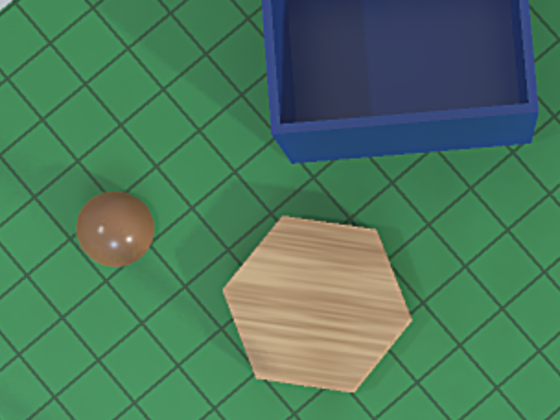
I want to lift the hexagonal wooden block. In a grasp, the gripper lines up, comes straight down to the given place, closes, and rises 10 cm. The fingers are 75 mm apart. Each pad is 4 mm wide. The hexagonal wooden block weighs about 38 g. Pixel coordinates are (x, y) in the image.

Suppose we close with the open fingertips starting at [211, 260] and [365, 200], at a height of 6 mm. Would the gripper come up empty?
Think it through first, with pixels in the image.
Way in: clear.
The fingers overlap it by 8 mm from their tips.
They only catch its edge, so the first finger pushes it aside.
Answer: Yes.
